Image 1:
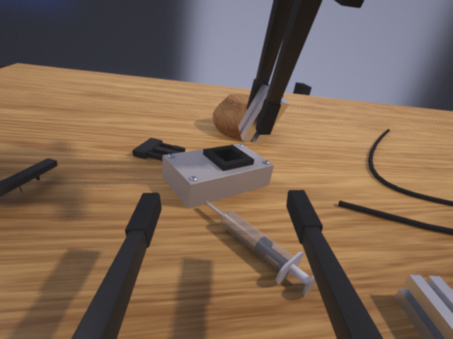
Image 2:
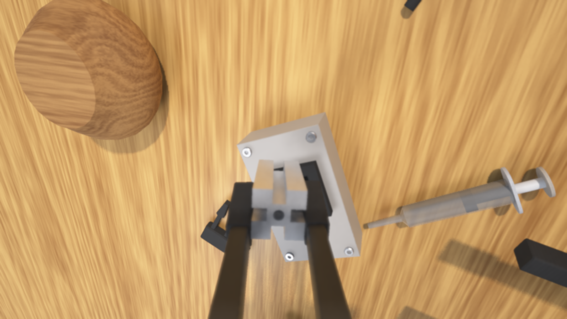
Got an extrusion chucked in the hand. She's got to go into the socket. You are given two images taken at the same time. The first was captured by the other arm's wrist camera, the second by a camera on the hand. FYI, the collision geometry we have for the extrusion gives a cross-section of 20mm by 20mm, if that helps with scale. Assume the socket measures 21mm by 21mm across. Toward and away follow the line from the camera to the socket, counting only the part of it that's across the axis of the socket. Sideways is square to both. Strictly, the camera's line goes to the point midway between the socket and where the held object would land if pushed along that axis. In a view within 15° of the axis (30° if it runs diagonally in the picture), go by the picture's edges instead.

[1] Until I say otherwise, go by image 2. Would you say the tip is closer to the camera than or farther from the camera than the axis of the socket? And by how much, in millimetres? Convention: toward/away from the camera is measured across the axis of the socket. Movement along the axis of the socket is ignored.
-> 15.2 mm closer
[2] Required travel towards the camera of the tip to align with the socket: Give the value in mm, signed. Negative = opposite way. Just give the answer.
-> -15.2
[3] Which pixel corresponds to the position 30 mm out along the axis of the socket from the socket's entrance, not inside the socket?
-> (280, 226)
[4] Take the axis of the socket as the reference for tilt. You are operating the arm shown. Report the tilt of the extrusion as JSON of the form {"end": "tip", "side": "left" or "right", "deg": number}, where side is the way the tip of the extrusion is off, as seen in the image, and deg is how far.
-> {"end": "tip", "side": "left", "deg": 11}
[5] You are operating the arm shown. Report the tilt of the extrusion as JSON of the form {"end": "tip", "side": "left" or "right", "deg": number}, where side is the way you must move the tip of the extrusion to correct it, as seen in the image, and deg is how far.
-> {"end": "tip", "side": "right", "deg": 11}
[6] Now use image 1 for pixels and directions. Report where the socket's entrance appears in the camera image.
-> (228, 154)
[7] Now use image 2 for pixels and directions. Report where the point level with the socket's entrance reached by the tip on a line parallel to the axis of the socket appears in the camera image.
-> (286, 165)
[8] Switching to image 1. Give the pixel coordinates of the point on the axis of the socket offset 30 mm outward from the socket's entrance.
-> (233, 123)
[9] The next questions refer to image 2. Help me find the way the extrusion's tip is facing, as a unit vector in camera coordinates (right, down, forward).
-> [-0.03, -0.23, 0.97]
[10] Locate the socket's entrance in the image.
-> (295, 195)
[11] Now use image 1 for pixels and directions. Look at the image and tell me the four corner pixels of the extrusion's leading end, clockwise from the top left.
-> (238, 126), (256, 131), (261, 145), (242, 140)
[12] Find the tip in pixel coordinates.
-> (249, 135)
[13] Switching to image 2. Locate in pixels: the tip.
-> (277, 179)
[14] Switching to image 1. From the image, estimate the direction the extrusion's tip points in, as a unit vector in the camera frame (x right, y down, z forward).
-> [-0.42, 0.65, 0.63]
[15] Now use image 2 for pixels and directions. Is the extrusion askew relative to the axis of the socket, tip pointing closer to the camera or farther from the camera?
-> Farther
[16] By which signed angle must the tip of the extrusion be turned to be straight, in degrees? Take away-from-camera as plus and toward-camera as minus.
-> -19°
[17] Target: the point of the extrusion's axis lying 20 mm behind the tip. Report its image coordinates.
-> (278, 192)
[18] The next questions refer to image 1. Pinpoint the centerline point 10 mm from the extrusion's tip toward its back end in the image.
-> (254, 127)
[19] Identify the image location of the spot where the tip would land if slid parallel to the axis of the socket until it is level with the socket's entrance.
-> (246, 151)
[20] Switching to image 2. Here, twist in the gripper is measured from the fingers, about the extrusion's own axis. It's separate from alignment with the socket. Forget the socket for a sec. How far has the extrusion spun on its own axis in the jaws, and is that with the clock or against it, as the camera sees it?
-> 4 degrees with the clock
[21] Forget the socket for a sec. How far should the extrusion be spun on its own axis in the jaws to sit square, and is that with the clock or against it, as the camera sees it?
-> 4 degrees against the clock
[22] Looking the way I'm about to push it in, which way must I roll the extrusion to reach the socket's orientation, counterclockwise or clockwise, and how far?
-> Counterclockwise, 21°.
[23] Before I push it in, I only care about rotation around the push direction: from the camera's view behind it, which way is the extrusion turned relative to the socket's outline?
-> Clockwise
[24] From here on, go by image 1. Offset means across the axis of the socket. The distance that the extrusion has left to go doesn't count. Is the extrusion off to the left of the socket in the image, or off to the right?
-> It's off to the right.
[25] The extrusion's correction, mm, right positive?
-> -15.8 mm
